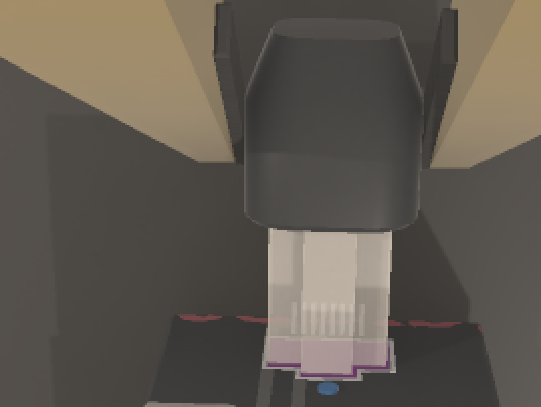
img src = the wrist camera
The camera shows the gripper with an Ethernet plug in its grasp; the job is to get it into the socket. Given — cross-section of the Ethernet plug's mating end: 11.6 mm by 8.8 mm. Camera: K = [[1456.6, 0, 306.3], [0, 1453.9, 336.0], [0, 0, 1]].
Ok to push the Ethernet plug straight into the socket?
Yes. It's lined up and straight, so push it straight in.
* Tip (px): [326, 352]
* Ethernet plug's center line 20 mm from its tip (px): [332, 159]
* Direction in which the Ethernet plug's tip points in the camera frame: [-0.02, 0.92, 0.39]
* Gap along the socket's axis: 0.0002 m
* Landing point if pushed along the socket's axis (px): [326, 354]
